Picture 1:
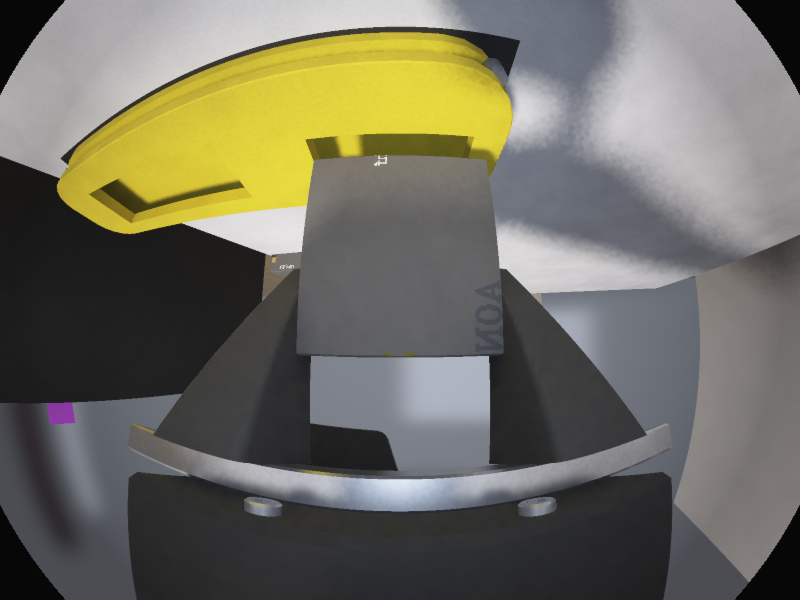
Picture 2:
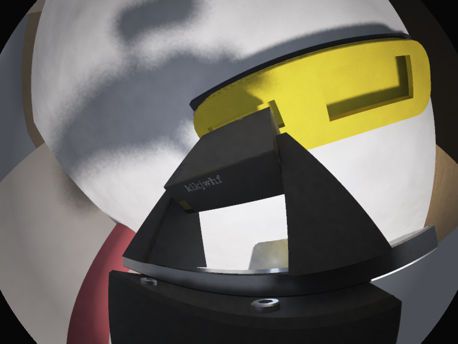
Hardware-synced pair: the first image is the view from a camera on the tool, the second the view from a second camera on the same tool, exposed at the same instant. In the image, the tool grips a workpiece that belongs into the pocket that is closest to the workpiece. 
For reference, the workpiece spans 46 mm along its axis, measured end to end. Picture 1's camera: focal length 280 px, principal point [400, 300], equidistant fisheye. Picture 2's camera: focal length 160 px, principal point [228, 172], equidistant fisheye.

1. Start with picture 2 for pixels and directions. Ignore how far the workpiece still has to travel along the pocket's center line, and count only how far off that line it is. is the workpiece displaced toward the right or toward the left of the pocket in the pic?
toward the left
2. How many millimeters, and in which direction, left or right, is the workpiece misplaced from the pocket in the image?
2.1 mm, left
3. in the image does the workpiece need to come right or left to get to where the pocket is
right
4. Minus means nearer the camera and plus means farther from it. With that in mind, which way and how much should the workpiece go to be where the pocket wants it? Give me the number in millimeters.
-1.7 mm
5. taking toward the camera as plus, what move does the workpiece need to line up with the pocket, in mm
+1.7 mm
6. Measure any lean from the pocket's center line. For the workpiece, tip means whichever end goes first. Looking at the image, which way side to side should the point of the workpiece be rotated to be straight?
Left
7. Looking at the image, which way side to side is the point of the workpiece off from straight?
Right
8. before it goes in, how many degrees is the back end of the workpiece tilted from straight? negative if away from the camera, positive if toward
+4°
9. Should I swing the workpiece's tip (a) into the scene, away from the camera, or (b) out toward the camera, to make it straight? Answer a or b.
b
